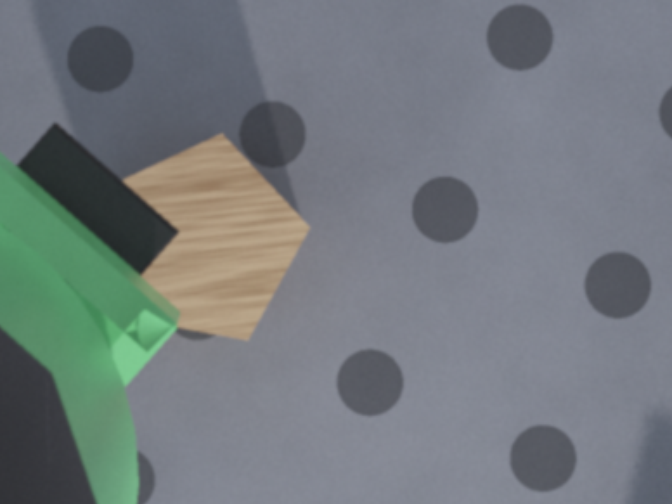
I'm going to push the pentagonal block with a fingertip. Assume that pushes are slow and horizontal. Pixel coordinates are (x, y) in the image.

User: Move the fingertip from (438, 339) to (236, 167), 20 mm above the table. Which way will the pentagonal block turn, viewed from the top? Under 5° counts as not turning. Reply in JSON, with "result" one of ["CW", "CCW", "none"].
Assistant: {"result": "CCW"}
